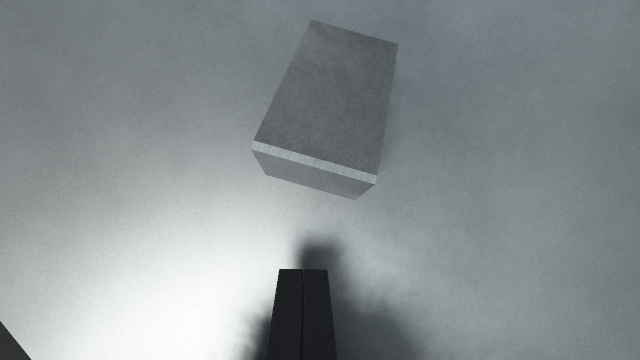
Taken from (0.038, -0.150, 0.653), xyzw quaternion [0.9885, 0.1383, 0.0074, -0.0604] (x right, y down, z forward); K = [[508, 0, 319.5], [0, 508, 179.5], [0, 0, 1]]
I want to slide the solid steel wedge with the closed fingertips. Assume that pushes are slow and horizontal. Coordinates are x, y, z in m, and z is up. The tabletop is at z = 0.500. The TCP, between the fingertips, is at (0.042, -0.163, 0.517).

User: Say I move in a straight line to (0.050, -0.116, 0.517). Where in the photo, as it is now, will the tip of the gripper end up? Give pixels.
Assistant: (377, 134)

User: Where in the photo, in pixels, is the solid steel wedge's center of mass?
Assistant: (328, 120)

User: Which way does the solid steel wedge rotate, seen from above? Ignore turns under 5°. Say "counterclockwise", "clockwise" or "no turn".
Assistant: counterclockwise

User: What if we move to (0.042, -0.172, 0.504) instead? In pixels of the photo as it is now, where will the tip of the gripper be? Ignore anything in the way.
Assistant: (294, 320)

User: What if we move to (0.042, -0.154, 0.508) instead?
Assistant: (312, 257)
